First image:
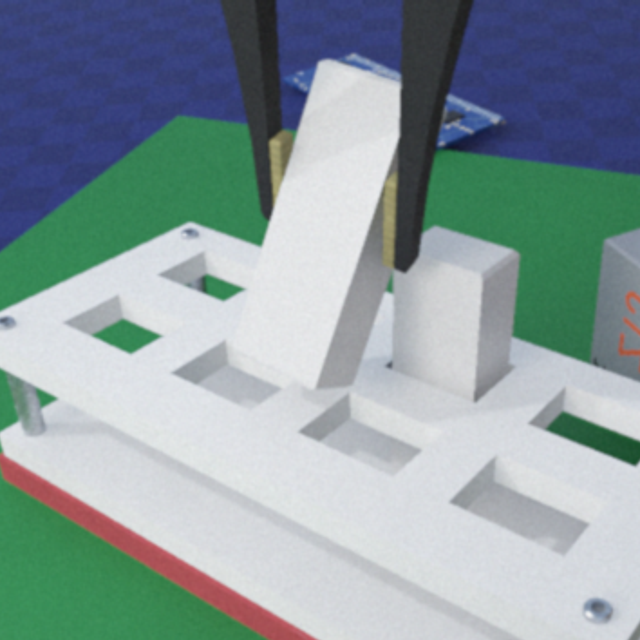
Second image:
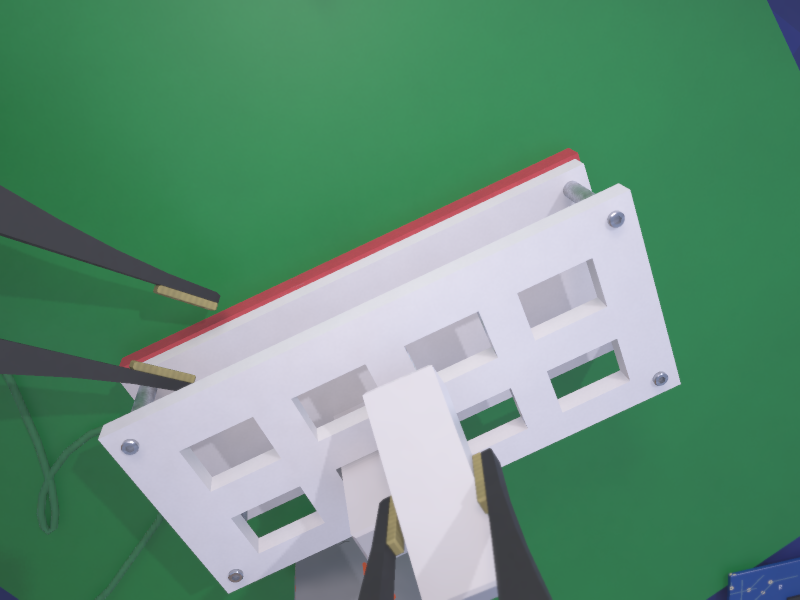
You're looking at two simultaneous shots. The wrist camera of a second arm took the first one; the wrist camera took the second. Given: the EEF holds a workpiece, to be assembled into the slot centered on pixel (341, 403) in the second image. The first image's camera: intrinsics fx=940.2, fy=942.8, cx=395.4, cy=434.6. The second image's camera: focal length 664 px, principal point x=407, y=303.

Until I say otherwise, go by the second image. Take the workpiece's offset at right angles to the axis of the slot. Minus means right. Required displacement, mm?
16.7 mm
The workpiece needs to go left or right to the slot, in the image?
Left
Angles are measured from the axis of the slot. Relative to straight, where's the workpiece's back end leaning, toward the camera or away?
It's leaning away from the camera.
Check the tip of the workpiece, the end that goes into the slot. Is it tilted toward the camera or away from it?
Toward the camera
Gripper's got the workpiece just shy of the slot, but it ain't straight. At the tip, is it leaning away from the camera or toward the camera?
Toward
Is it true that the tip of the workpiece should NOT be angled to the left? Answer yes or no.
yes
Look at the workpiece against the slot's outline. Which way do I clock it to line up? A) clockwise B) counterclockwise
A
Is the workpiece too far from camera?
No
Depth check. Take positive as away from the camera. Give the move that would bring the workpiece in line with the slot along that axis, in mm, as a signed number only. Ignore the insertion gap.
+4.3
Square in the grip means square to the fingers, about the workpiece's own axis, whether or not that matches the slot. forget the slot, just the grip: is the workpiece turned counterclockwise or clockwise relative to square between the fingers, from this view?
clockwise
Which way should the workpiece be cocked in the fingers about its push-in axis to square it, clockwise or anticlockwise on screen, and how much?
anticlockwise, 7.2°
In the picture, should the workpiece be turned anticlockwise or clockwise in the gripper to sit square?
anticlockwise
